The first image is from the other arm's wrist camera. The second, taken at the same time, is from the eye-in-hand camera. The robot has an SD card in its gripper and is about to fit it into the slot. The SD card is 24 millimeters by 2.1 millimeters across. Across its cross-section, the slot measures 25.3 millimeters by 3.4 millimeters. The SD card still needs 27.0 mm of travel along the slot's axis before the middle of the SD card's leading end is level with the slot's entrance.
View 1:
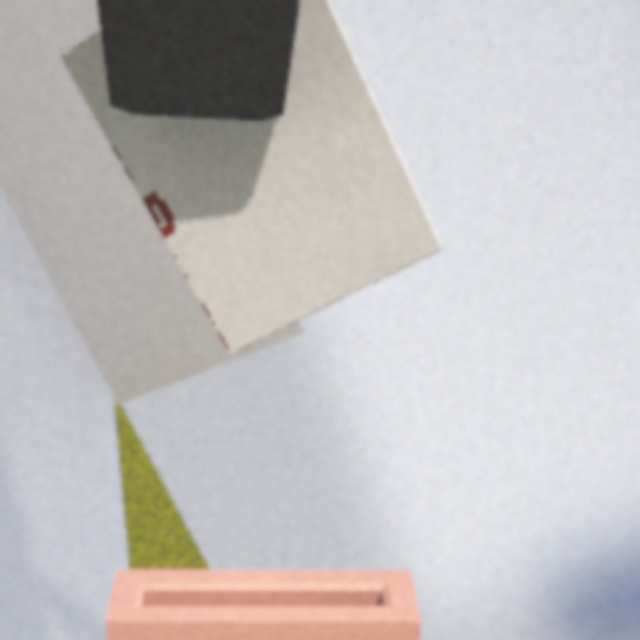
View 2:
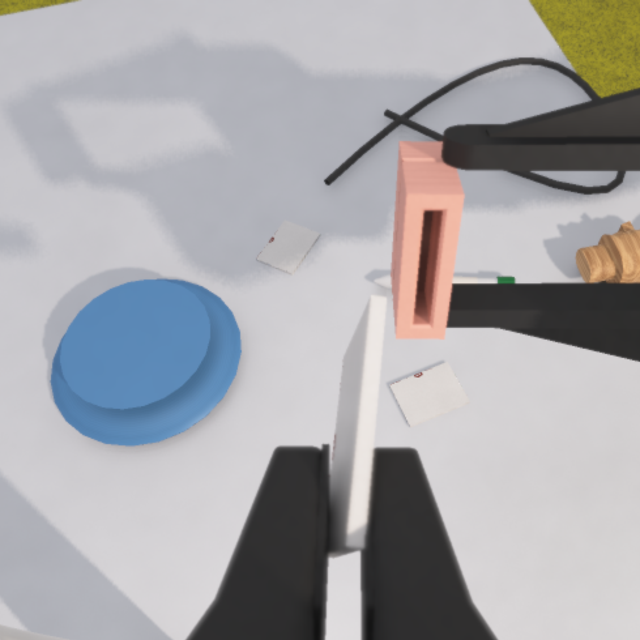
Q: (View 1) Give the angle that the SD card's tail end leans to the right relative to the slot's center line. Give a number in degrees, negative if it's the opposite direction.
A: -29.2
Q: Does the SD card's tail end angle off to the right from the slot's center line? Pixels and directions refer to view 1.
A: no
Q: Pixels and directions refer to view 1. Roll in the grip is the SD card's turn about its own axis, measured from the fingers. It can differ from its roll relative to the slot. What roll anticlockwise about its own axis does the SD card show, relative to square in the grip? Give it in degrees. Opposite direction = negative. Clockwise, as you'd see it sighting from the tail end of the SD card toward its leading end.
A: -8.8
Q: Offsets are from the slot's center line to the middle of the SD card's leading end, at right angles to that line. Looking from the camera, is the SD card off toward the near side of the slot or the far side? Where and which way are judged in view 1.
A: Far side
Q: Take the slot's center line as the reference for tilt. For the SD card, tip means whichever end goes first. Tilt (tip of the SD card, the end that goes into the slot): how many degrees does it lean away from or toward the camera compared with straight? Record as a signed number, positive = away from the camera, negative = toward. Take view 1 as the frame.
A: -4.8°
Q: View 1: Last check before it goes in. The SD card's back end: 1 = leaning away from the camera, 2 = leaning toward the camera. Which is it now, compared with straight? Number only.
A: 1
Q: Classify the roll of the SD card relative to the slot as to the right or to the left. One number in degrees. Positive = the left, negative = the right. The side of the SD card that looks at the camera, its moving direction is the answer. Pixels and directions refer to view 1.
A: 10.1
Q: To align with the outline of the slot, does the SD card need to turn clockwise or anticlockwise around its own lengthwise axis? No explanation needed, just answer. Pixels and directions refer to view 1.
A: anticlockwise
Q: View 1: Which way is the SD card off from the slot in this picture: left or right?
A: right
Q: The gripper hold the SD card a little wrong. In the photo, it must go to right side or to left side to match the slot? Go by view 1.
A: Left side
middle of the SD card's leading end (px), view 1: [333, 301]
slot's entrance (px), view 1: [263, 594]
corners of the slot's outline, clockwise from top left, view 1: [144, 585], [382, 585], [385, 603], [141, 603]
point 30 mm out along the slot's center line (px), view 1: [263, 313]
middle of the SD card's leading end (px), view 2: [362, 329]
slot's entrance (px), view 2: [427, 272]
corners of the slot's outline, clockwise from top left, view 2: [424, 211], [443, 211], [429, 326], [413, 326]
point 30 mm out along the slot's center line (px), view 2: [444, 379]
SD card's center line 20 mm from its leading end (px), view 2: [349, 462]
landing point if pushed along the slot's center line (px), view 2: [361, 238]
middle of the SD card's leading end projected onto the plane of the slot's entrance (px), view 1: [324, 534]
